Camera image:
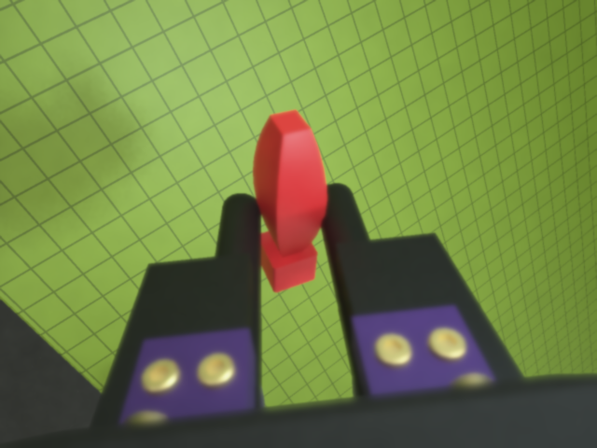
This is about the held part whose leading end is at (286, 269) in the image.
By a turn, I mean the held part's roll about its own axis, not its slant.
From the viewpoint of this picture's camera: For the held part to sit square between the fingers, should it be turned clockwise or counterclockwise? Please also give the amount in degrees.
clockwise, 19°

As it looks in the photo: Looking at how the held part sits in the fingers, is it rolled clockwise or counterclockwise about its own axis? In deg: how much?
counterclockwise, 19°

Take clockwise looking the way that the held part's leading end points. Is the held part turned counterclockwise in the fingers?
yes
